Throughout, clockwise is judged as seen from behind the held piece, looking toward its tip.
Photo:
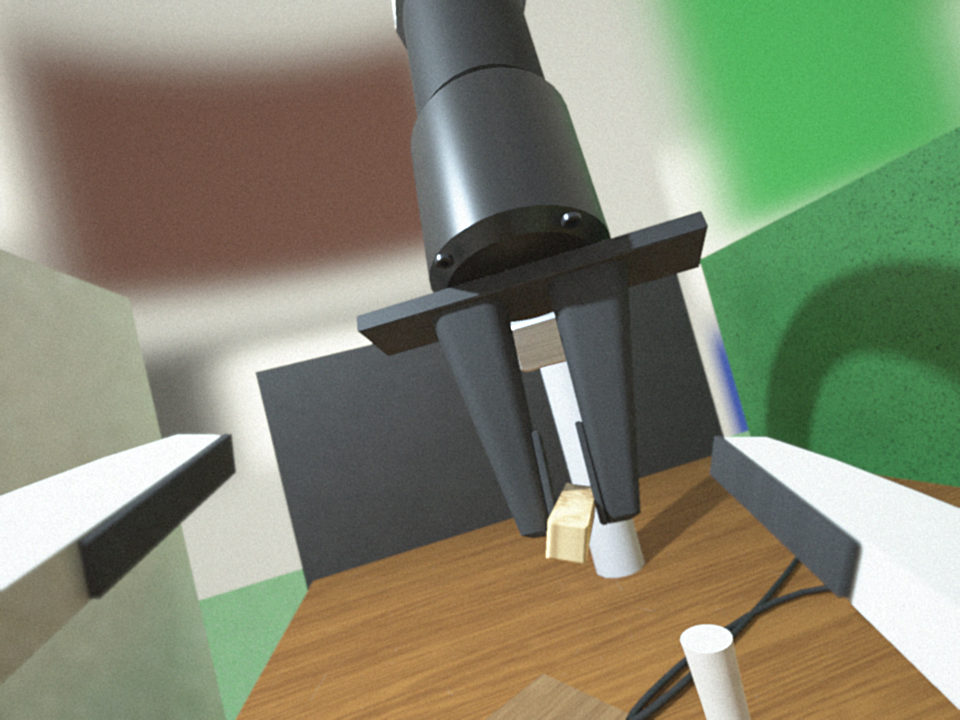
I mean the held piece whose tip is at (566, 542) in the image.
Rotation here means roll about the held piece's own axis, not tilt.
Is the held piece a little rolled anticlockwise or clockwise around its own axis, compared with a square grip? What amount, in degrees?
18° anticlockwise

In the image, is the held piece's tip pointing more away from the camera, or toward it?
Toward

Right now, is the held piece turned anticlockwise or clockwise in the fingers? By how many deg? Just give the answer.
18° anticlockwise
